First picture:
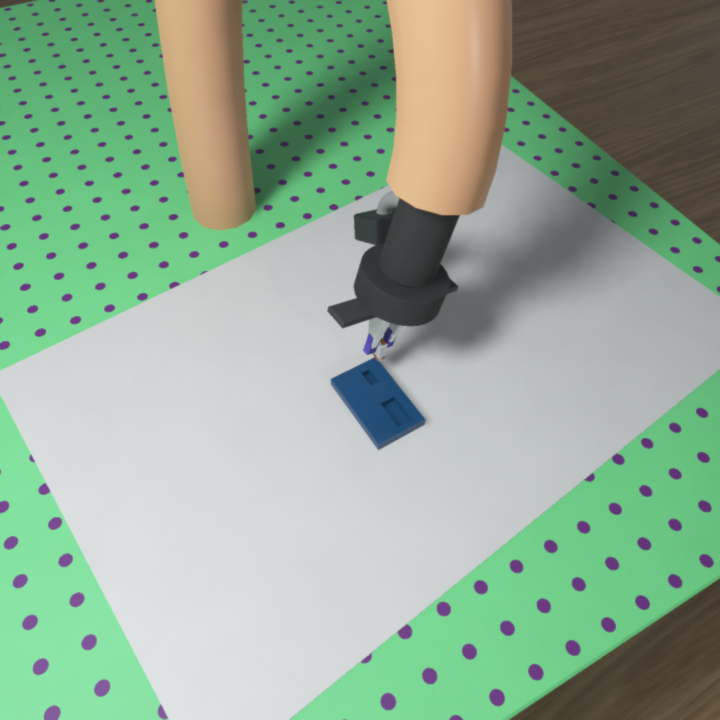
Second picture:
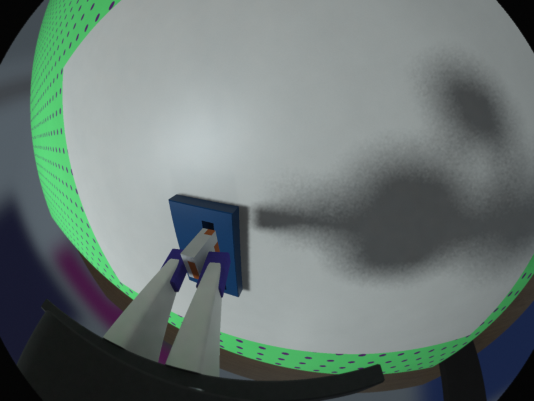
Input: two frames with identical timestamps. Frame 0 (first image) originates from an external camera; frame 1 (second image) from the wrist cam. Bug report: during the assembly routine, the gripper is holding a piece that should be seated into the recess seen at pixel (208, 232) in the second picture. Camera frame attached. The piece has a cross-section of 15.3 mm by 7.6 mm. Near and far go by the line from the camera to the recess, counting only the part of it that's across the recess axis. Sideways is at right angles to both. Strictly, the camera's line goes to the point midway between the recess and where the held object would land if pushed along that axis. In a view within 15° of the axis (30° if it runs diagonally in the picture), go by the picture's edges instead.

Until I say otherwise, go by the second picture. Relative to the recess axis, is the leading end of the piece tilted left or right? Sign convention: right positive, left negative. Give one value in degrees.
-2
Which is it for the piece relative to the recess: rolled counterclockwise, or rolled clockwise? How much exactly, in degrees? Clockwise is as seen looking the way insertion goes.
3° counterclockwise
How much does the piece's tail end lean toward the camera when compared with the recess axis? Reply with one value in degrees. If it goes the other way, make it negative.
-1
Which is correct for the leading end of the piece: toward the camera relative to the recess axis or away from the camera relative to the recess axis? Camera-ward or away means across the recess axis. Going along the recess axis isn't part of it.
Toward
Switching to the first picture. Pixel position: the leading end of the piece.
[377, 354]
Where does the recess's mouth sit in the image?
[370, 377]
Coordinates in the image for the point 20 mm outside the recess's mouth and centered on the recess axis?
[370, 364]
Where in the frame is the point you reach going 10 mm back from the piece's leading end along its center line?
[377, 347]
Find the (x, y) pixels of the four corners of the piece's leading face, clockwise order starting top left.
[368, 350], [375, 346], [385, 358], [378, 361]
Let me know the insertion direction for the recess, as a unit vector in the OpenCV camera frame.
[-0.02, 0.60, 0.80]
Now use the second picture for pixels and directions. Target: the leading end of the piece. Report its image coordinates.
[211, 240]
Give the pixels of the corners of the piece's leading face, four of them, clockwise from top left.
[203, 227], [215, 230], [220, 252], [208, 249]
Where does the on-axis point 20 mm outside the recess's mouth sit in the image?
[191, 251]
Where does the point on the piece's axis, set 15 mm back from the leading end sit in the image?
[197, 259]
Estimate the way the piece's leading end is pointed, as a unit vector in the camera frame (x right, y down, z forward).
[0.23, -0.44, 0.86]
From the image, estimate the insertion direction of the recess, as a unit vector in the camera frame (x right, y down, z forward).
[0.25, -0.41, 0.88]
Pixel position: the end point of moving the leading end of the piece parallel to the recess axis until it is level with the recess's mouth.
[225, 225]
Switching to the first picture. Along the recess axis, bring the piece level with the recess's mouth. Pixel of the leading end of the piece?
[376, 364]
